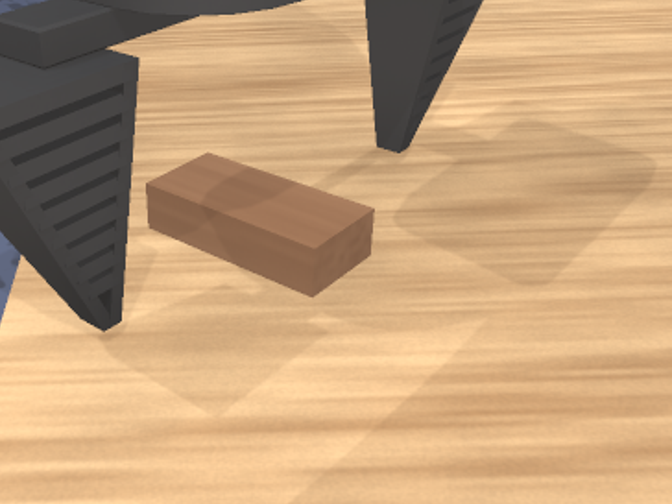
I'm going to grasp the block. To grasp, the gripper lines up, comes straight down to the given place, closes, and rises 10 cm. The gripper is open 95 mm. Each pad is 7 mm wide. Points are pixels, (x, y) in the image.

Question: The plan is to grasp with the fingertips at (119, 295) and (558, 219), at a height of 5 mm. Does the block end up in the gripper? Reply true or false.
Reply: false
